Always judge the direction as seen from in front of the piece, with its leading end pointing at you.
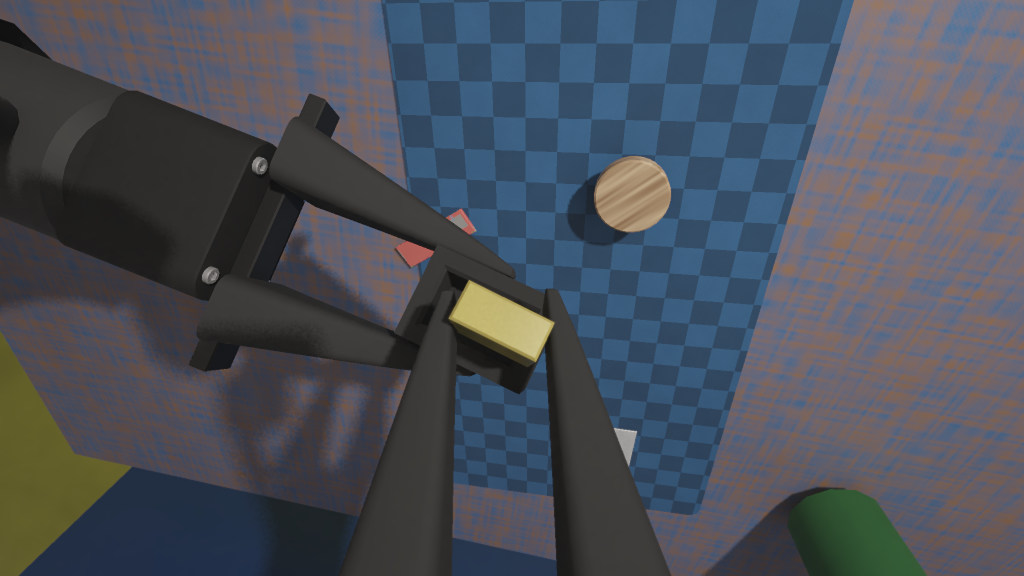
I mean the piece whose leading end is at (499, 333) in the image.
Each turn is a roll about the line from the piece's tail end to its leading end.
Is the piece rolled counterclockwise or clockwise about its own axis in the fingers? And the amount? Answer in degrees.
27° counterclockwise
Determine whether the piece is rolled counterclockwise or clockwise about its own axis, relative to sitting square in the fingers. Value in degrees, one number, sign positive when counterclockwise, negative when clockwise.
27
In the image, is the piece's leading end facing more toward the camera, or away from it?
away
